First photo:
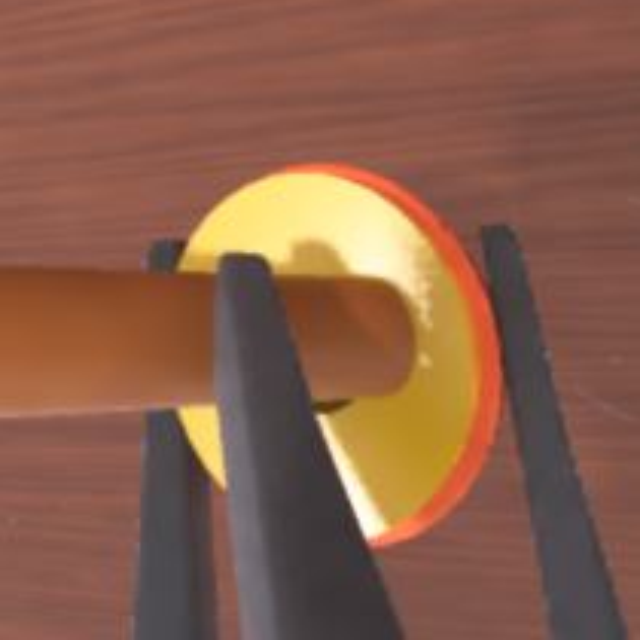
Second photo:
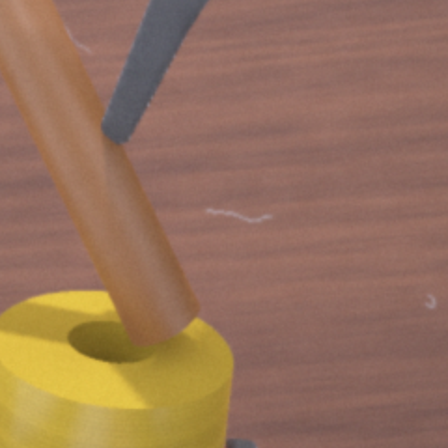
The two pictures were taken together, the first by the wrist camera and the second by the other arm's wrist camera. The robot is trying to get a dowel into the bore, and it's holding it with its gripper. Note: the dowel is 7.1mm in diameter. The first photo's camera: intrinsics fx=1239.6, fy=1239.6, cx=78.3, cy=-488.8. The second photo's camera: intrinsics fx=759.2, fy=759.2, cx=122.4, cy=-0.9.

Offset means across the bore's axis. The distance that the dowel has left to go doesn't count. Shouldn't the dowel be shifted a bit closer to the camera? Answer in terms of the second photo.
Yes
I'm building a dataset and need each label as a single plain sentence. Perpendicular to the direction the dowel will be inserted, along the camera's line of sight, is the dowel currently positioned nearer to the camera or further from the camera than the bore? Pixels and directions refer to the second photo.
It is positioned further from the camera.
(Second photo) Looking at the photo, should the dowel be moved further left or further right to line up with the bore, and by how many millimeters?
Further left, 4.7 mm
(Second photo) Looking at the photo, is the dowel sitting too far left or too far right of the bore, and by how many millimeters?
Too far right, 4.7 mm
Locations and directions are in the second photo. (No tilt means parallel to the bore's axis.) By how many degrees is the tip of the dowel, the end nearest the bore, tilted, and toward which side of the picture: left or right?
32° to the right
